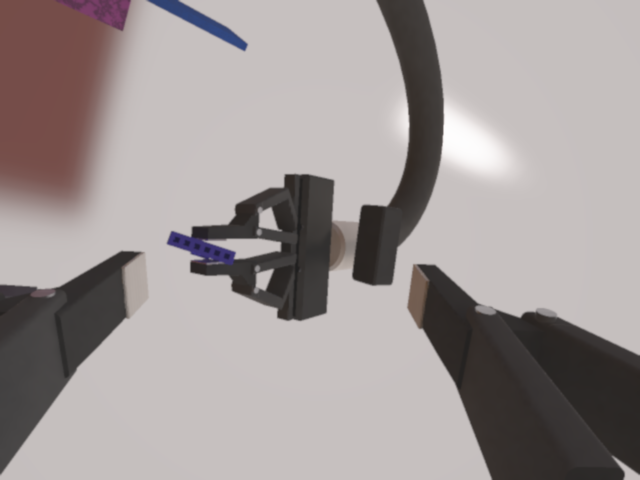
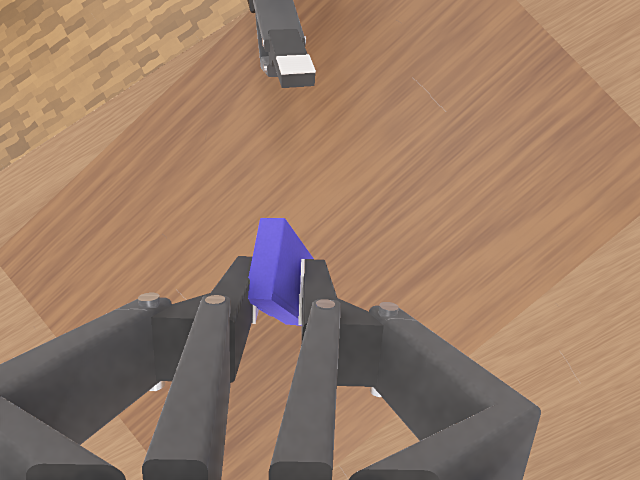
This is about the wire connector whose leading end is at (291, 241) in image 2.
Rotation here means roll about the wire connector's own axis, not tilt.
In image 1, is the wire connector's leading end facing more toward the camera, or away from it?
toward
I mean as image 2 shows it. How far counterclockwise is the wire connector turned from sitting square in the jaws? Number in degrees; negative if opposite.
17
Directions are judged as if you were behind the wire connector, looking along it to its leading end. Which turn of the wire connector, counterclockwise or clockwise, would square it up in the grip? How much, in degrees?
clockwise, 17°
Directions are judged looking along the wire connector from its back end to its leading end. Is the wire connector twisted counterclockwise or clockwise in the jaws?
counterclockwise
